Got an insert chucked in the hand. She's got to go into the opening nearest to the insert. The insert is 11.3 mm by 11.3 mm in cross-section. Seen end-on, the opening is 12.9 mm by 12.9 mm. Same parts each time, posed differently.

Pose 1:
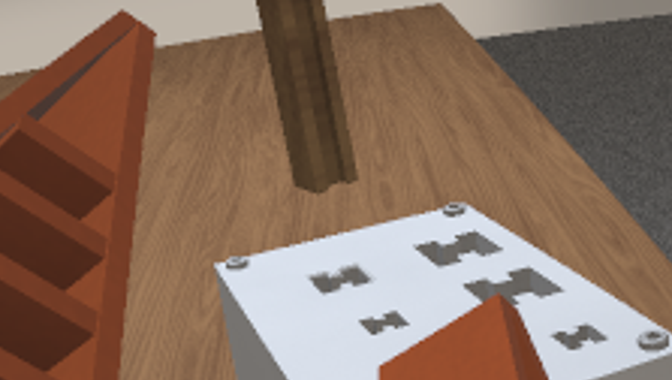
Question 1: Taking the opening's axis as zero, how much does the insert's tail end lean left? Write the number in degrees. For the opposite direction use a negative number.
2
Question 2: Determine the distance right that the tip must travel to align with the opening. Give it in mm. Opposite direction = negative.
-0.1
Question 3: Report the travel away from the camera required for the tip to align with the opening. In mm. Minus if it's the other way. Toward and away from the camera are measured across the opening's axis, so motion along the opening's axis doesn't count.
2.0
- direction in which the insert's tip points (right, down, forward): [0.20, 0.93, 0.31]
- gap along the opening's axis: 24.9 mm

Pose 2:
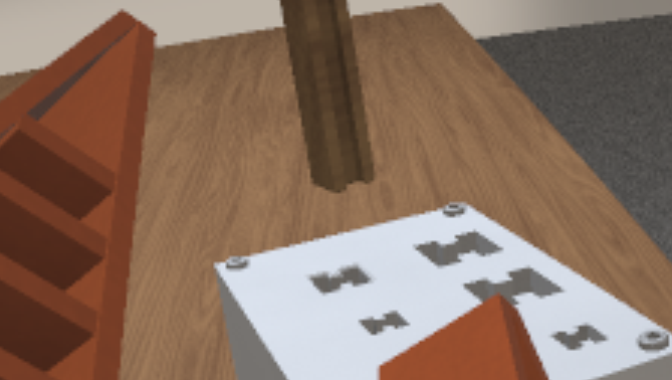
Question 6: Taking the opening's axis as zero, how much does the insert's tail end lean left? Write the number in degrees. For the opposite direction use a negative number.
1
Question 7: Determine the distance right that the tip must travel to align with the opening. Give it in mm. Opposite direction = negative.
-4.3
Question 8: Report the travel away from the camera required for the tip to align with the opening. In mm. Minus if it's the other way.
-1.0
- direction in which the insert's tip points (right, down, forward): [0.17, 0.92, 0.35]
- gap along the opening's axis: 23.7 mm

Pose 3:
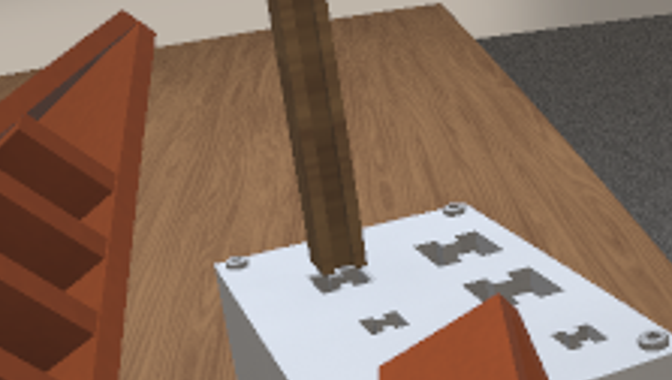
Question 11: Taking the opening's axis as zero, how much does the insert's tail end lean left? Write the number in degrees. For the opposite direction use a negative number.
0
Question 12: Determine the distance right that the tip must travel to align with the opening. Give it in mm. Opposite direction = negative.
0.0
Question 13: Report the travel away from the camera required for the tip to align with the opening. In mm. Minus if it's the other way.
0.0
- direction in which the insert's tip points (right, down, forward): [0.16, 0.93, 0.32]
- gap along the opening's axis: 3.4 mm

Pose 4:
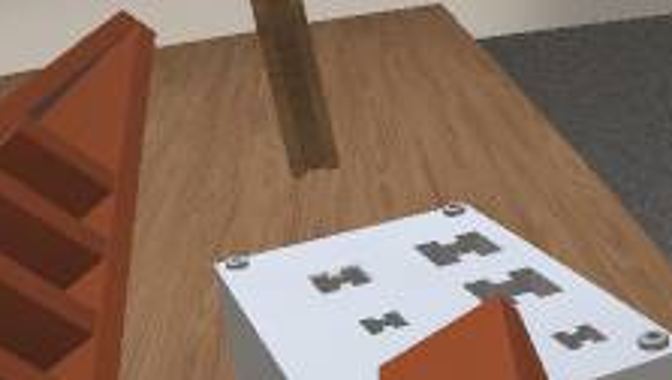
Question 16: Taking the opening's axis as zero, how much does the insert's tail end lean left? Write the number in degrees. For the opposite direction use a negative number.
4
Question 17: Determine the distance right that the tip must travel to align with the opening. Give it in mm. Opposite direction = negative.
2.1
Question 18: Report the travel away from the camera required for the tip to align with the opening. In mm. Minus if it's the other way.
2.2
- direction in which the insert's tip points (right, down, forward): [0.22, 0.91, 0.34]
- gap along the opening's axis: 29.7 mm

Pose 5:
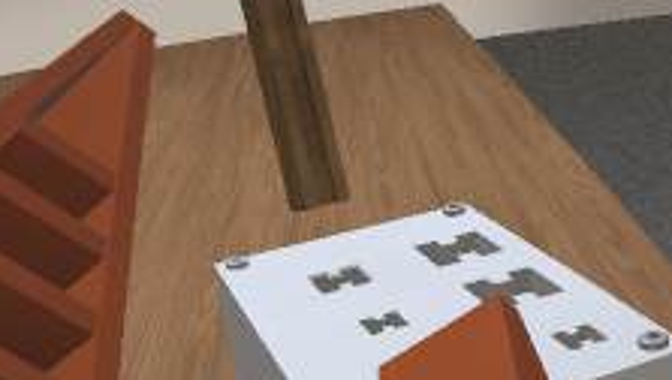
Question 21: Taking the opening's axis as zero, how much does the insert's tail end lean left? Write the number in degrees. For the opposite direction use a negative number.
4
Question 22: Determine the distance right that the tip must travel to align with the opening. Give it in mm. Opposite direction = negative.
2.2
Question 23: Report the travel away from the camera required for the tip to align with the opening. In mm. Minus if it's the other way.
0.5
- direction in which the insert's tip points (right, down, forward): [0.23, 0.97, 0.07]
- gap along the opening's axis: 19.3 mm

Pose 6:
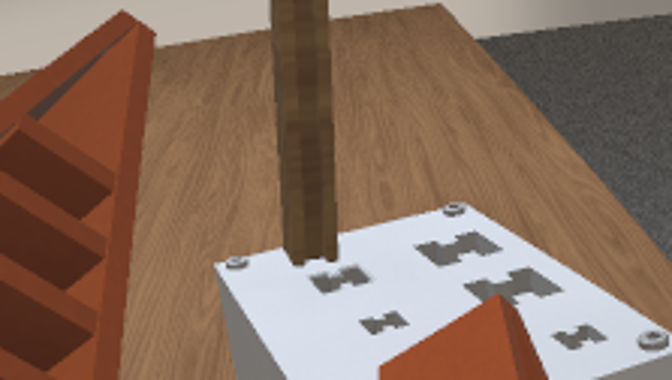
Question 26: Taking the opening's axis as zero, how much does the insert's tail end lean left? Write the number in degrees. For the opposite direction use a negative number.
-6
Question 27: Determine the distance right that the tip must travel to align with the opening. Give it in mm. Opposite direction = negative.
6.5
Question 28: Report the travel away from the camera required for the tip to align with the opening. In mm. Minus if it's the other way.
-2.1
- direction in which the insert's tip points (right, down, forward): [0.05, 0.92, 0.38]
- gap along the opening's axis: 6.1 mm
